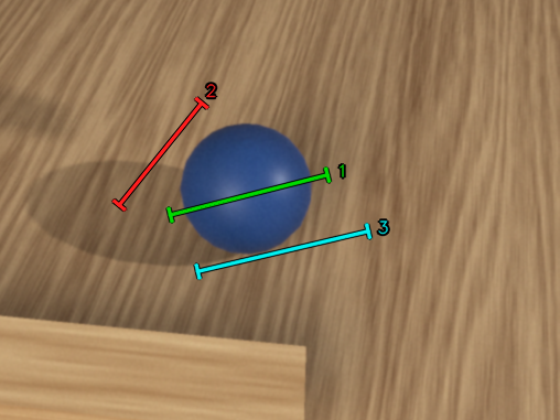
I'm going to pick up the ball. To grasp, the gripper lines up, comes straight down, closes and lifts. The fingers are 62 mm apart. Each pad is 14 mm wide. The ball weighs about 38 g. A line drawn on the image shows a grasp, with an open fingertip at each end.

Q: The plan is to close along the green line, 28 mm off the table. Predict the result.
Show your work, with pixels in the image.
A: Open fingertips: (170, 214) and (327, 174)
Way in: clear.
The fingers overlap it by 22 mm from their tips.
Width at the pads: 48 mm
Once gripped, the pads press on it about 10° from head-on.
Weight: about 38 g
Center of mass: (245, 188), 6 mm horizontally from the middle of where it's gripped
The pads can hold that.
Answer: It's held firmly, and lifts cleanly.
